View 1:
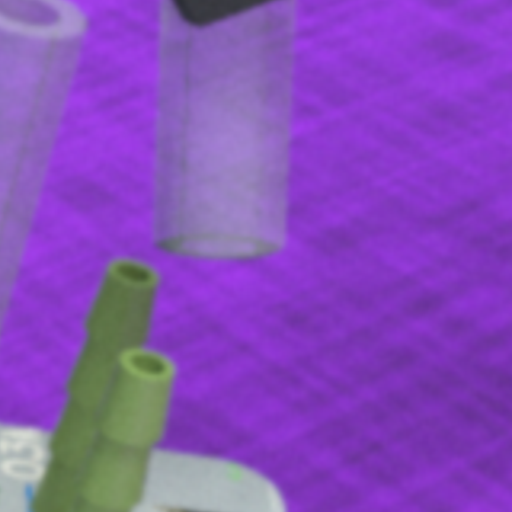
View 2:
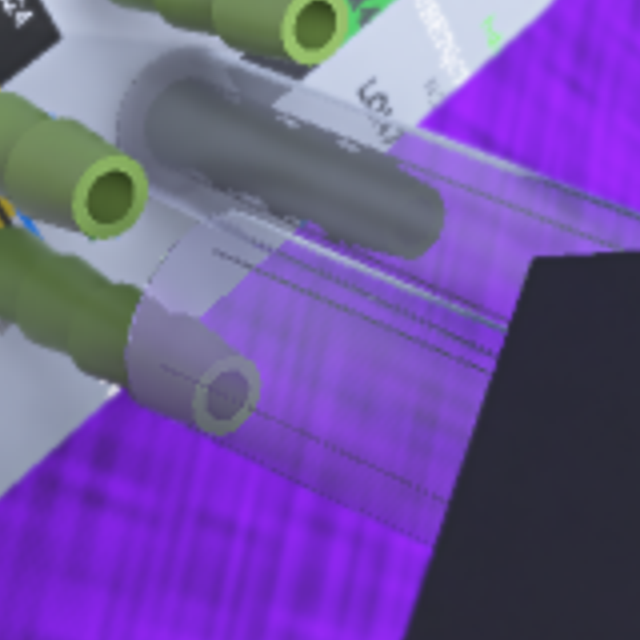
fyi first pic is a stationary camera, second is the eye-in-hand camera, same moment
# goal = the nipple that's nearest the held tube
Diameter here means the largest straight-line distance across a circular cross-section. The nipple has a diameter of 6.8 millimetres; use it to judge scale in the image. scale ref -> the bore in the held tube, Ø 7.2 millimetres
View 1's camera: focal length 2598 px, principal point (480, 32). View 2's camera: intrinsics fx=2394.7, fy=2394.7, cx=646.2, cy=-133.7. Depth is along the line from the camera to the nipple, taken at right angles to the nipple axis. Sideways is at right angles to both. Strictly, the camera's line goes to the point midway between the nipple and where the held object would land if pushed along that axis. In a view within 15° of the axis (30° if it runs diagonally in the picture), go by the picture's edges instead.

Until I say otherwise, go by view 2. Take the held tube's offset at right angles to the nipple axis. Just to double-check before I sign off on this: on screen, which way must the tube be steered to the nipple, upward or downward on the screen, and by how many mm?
Upward, 3.6 mm
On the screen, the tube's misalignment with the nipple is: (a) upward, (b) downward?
(b) downward
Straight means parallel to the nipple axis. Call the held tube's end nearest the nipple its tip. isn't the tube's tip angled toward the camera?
yes
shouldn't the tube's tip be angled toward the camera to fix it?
no
